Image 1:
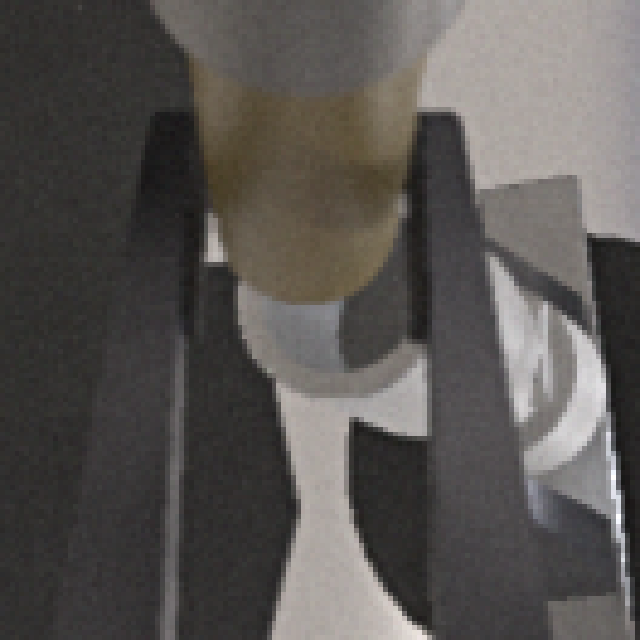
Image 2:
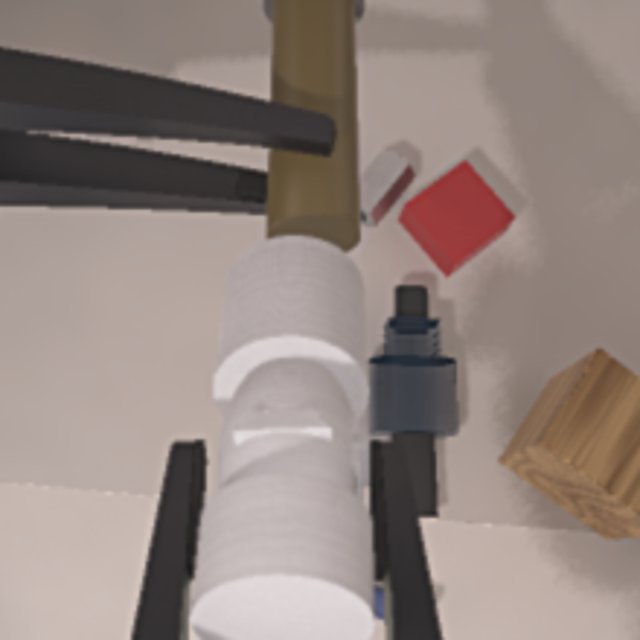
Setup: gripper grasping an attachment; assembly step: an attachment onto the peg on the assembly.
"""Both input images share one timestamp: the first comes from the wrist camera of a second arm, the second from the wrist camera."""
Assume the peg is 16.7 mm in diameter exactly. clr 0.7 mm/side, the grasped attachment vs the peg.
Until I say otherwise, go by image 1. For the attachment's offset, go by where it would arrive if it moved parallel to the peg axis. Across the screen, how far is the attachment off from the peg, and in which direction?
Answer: 3.8 mm to the right

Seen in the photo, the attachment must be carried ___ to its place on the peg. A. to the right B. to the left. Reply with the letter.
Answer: B

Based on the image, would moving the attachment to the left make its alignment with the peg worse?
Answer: No

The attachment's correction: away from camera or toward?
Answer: Away from the camera.

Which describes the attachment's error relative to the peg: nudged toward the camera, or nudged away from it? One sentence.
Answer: It's nudged toward the camera.

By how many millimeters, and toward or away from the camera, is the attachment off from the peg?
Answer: 2.7 mm toward the camera.

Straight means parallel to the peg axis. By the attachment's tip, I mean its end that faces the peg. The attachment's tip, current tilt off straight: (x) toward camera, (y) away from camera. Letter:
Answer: x

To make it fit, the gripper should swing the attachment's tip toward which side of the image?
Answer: Right

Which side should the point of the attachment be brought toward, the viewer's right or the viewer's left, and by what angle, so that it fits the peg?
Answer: The viewer's right, 24°

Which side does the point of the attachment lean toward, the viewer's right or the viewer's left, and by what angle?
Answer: The viewer's left, 24°
